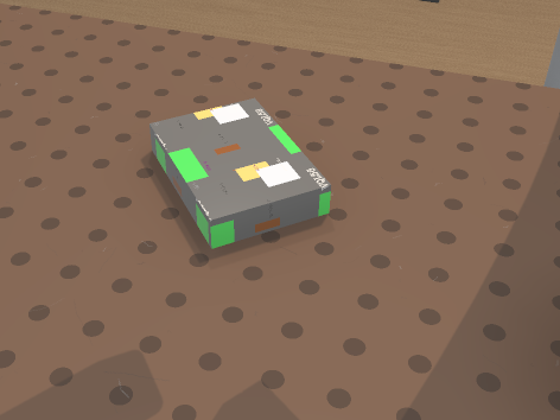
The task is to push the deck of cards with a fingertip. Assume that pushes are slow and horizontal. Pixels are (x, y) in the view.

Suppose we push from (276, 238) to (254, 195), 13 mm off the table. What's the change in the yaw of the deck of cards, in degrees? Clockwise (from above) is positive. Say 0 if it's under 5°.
0
